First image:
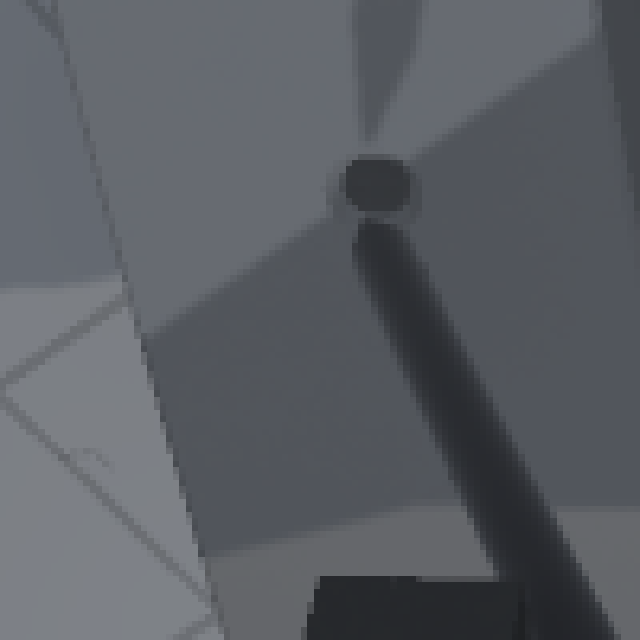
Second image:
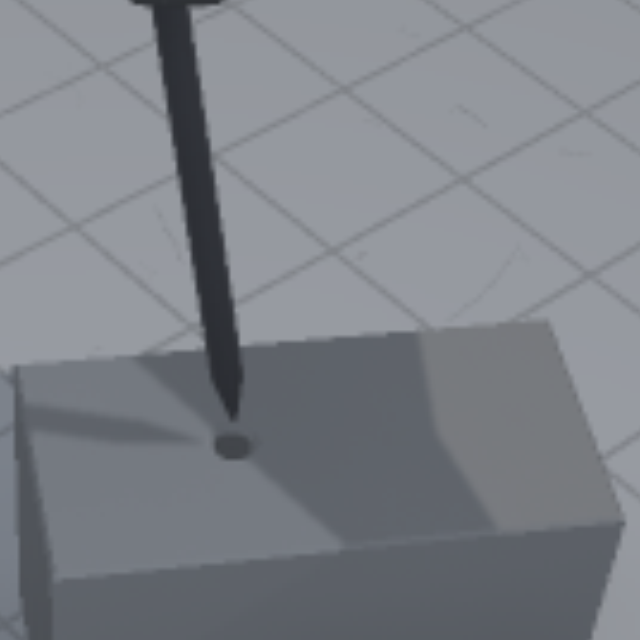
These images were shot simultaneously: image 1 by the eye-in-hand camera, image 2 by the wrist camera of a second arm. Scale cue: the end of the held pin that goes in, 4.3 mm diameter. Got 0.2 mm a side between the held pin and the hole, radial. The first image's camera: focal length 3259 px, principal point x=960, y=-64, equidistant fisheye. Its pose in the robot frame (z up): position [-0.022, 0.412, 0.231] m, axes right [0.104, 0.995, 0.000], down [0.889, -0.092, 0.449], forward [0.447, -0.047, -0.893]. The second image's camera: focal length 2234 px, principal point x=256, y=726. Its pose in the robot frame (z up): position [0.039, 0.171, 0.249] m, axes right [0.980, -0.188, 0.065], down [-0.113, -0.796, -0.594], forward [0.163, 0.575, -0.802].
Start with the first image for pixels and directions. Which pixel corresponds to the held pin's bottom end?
x=366, y=220

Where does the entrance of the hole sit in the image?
x=373, y=193

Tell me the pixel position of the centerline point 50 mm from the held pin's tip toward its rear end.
x=529, y=554

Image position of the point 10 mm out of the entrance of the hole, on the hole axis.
x=350, y=273

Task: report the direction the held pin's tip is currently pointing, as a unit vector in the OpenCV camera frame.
[-0.34, -0.27, 0.90]

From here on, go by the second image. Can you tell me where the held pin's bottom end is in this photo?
x=234, y=421

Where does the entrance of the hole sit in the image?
x=232, y=440

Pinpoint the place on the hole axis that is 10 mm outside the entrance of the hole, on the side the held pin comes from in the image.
x=237, y=384

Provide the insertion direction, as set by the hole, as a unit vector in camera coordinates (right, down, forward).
[-0.06, 0.59, 0.80]

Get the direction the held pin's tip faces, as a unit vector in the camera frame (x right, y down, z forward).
[0.13, 0.82, 0.56]

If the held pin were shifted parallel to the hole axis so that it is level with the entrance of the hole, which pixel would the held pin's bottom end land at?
x=232, y=440

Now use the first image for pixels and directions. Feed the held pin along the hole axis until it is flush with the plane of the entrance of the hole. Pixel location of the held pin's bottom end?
x=374, y=193

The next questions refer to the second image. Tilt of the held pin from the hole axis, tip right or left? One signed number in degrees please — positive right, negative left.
12.0

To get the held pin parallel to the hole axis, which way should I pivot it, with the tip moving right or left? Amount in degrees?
Left, 12.0 degrees

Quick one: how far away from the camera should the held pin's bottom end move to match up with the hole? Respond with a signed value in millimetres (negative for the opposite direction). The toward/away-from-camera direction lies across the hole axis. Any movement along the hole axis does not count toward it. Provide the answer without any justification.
0.0

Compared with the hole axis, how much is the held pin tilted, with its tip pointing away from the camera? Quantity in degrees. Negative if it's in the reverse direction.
-18.5

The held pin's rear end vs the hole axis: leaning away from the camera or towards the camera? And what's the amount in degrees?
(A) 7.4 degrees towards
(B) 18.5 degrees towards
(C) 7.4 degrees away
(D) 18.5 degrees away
D

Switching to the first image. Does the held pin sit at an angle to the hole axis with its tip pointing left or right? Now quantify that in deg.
Left, 15.2 degrees
